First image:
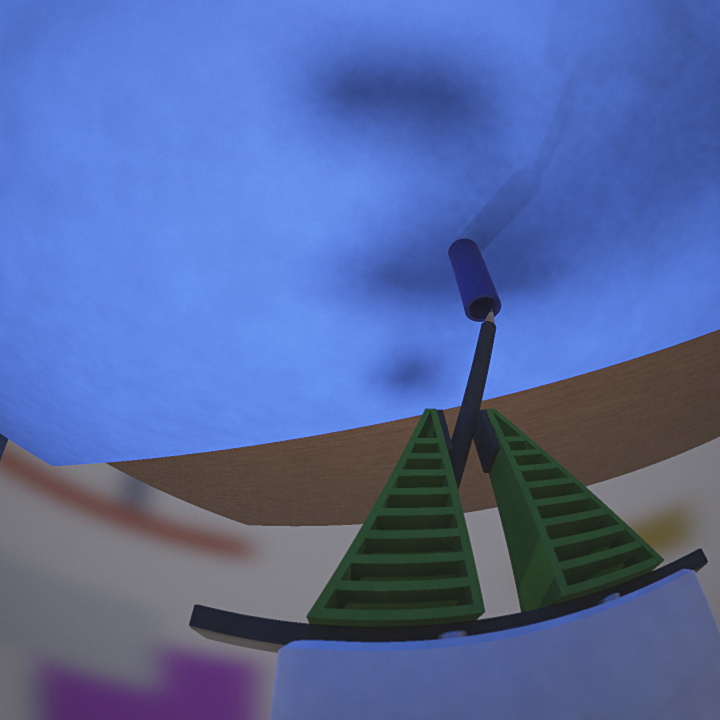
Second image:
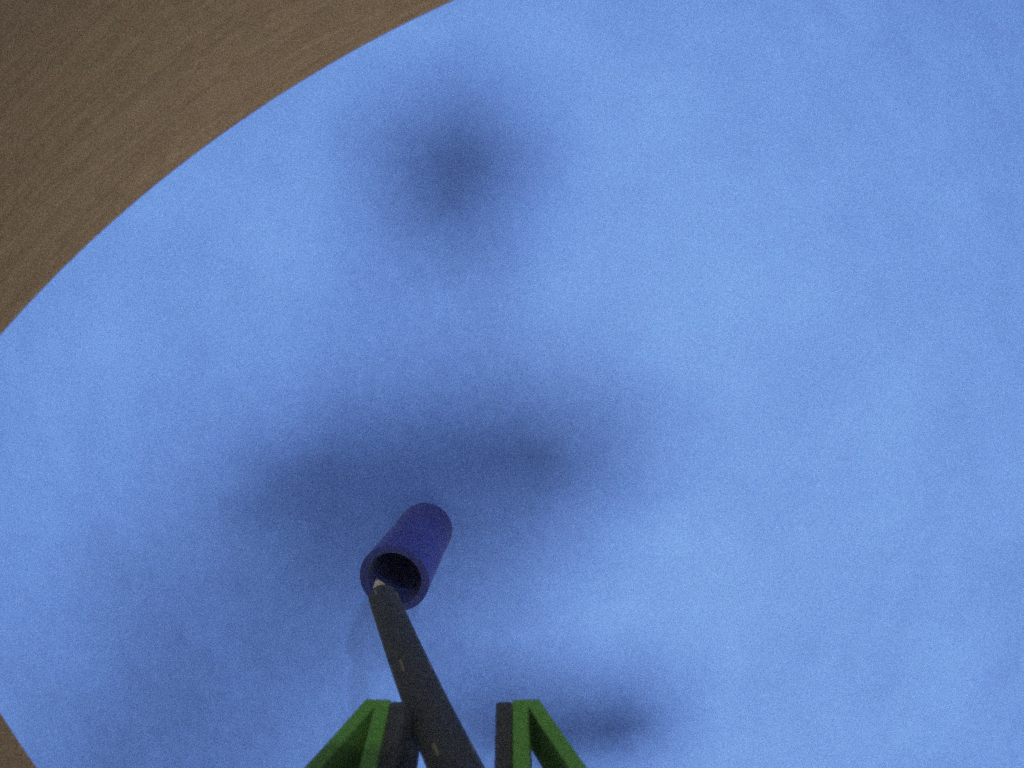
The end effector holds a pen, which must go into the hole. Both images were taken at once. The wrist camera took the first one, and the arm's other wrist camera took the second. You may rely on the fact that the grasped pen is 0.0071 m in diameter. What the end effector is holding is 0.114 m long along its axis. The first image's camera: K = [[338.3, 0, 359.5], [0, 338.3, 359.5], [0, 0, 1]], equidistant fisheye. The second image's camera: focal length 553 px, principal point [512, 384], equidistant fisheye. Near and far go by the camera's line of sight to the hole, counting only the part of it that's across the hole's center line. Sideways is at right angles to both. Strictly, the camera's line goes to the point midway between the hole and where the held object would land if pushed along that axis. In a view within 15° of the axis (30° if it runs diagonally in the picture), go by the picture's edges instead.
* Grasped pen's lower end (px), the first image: [492, 309]
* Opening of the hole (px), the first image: [483, 308]
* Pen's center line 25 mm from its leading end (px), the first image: [485, 345]
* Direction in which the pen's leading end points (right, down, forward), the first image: [0.39, -0.71, 0.58]
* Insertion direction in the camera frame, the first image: [0.03, -0.78, 0.62]
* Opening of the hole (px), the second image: [393, 579]
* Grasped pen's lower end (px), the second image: [376, 579]
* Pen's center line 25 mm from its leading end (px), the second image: [391, 618]
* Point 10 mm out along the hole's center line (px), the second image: [384, 593]
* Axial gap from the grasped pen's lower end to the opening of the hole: 0 mm
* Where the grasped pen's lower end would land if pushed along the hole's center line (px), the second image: [377, 579]
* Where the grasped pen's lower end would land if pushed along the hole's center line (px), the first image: [491, 308]
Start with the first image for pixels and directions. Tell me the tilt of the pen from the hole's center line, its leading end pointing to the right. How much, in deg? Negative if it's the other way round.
18
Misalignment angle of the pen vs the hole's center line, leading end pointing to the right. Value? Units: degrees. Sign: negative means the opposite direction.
18
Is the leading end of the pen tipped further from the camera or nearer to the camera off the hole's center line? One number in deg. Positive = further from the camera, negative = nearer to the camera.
12
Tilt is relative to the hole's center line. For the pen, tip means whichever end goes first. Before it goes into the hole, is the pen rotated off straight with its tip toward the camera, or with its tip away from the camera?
It's rotated with its tip away from the camera.
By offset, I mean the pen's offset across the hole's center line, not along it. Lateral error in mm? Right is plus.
4 mm
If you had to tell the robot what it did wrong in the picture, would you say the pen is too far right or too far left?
I'd say it's too far right.
